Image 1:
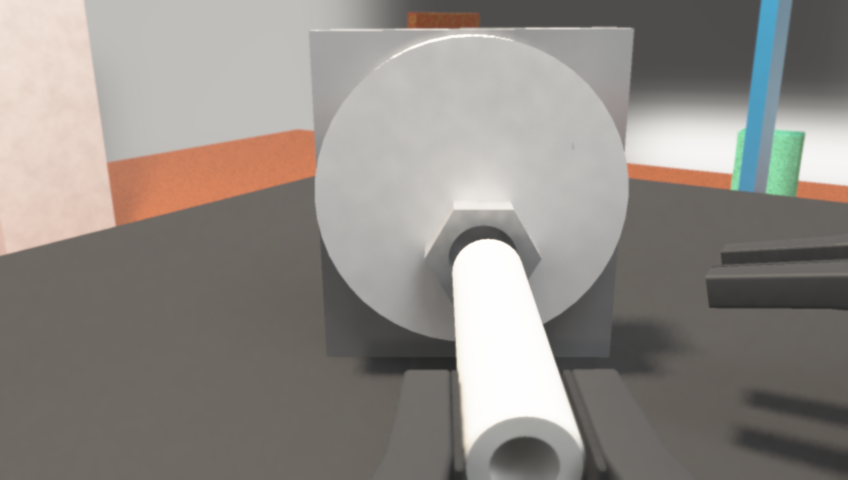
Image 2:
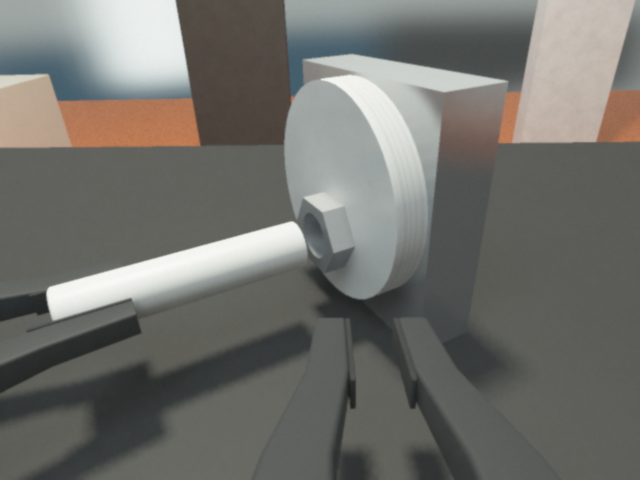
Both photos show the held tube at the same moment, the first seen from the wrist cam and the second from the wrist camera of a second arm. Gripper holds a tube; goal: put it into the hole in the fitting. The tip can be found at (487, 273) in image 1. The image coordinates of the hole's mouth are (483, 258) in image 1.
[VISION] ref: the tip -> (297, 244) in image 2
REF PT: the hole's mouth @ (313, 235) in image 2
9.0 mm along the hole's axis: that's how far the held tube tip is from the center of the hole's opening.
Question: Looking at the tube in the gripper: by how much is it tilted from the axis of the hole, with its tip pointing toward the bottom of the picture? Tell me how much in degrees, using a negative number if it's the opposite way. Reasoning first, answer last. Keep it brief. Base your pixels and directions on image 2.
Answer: Tip at (297, 244)
50 mm back along its center line: (183, 278)
If it were straight, that would be at (183, 278)
The difference has a component of 0.0 px toward the bottom of the picture
At about 2.53 px/mm, that's 0.0 / 2.53 = 0.0 mm
Its rear end leans asin(0.0 / 50) = 0° that way
=> 0
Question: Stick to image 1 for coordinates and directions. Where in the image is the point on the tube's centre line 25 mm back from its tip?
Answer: (493, 305)
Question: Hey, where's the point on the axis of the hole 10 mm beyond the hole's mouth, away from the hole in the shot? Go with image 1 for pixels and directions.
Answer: (485, 269)
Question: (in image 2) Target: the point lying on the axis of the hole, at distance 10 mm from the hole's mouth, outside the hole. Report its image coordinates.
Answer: (293, 241)
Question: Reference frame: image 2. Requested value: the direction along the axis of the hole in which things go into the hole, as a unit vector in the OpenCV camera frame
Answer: [0.88, -0.26, 0.40]
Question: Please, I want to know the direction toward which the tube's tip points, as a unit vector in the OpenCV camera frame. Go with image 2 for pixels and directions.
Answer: [0.88, -0.26, 0.40]
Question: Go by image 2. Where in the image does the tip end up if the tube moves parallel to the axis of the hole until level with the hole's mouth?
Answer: (314, 239)
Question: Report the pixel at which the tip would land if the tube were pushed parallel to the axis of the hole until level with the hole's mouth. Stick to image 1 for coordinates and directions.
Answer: (485, 263)
